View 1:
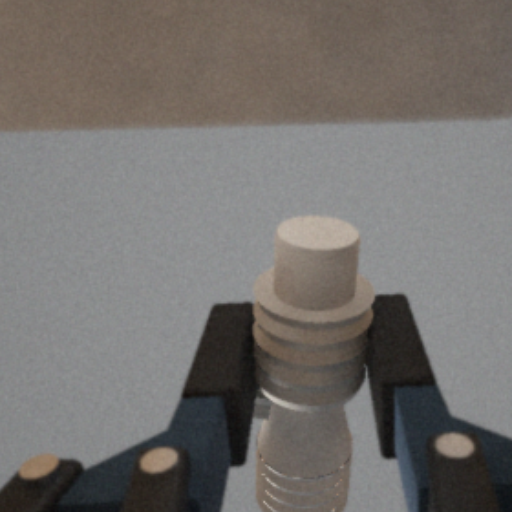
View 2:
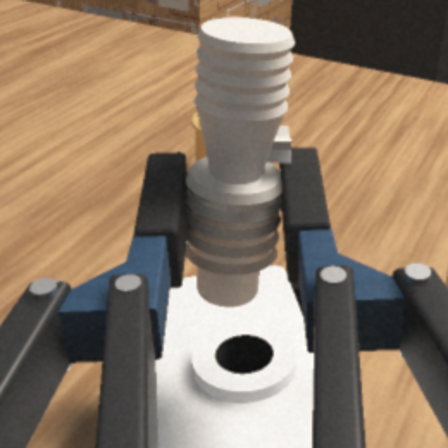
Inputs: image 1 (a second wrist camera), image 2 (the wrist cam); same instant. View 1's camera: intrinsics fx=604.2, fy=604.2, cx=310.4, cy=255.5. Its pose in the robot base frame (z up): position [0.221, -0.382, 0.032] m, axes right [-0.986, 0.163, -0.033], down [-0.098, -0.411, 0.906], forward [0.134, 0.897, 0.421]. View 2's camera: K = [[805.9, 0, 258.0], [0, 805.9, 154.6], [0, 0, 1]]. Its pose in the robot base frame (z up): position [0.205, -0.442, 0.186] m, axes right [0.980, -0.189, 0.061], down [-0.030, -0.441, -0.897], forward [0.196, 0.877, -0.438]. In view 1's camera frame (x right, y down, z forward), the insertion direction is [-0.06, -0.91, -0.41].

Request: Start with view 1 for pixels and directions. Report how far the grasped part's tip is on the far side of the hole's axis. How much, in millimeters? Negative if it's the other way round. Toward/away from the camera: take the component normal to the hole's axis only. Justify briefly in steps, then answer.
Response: View 1: leading end at [317, 231], hole at [290, 80]
View 2: leading end at [227, 290], hole at [244, 353]
Let g be the gap along the axis, d the offset away from view 1's camera, and s the offset to the right in view 1
s ≈ 3.0 mm
In view 1 it looks 25.5 mm out along the axis: 0.99 g - 0.13 d = 25.5
In view 2 it looks 15.0 mm out along the axis: 0.76 g + 0.65 d + 0.03 s = 15.0
Solving: g = 24.9 mm, d = -6.2 mm
Answer: -6.2

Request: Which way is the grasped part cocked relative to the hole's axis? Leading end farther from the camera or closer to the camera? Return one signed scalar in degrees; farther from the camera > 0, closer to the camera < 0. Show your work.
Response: Leading end at [317, 231]
50 mm back along its center line: [304, 448]
If it were straight, that would be at [331, 455]
The difference has a component of 7.8 px farther from the camera
At about 3.37 px/mm, that's 7.8 / 3.37 = 2.3 mm
Its back end leans asin(2.3 / 50) = 3° that way, so its leading end points closer to the camera
Answer: -3

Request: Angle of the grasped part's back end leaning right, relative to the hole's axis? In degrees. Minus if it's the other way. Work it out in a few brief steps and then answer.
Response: Leading end at [317, 231]
50 mm back along its center line: [304, 448]
If it were straight, that would be at [331, 455]
The difference has a component of 26.2 px left
At about 4.79 px/mm, that's 26.2 / 4.79 = 5.5 mm
Its back end leans asin(5.5 / 50) = 6° that way, so its leading end points right
Answer: -6
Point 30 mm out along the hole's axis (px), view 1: [301, 246]
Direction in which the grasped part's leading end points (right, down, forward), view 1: [0.05, -0.89, -0.45]
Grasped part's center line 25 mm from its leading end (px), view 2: [234, 197]
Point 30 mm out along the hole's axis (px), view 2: [239, 257]
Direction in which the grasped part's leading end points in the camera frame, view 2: [-0.08, 0.91, 0.41]
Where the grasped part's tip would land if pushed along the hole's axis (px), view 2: [232, 370]
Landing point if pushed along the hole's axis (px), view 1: [309, 84]
